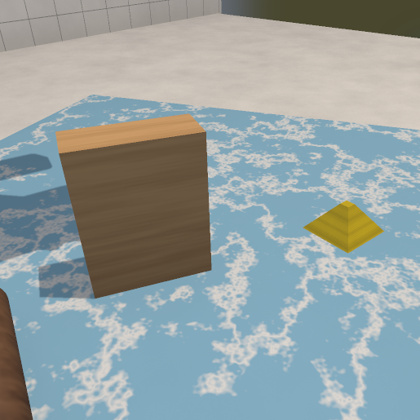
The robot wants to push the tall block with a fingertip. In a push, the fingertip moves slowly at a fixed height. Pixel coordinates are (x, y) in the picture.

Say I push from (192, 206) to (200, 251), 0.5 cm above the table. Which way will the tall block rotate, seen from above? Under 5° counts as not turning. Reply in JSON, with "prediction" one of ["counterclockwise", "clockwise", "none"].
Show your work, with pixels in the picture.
In the picture, it goes mostly down.
The center of mass is at (141, 207). Projected to the push's height, it's at (149, 261).
The push's line passes right of the center of mass.
Pushing down, right of the center of mass, turns it clockwise.
Answer: {"prediction": "clockwise"}
